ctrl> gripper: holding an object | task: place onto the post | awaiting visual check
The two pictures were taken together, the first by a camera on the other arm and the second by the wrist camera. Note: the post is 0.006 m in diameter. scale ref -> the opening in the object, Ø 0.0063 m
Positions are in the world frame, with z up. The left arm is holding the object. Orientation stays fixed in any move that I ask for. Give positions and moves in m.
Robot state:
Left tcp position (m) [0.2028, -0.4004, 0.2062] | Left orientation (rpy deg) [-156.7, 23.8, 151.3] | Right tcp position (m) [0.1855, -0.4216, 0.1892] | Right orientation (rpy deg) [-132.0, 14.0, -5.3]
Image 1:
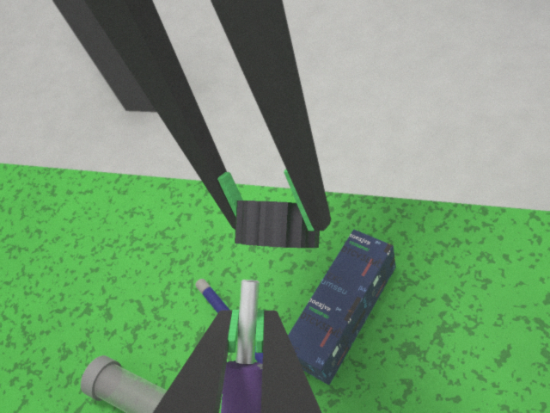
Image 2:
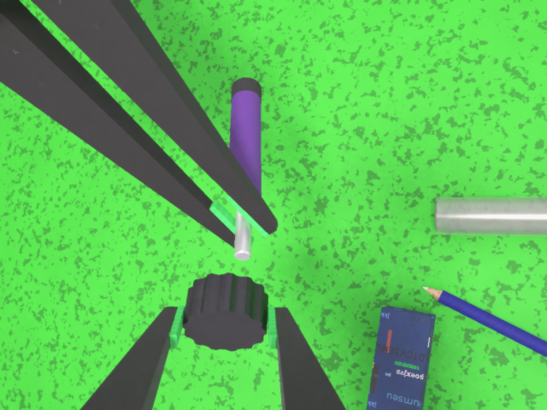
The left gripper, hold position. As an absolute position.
[0.2028, -0.4004, 0.2062]
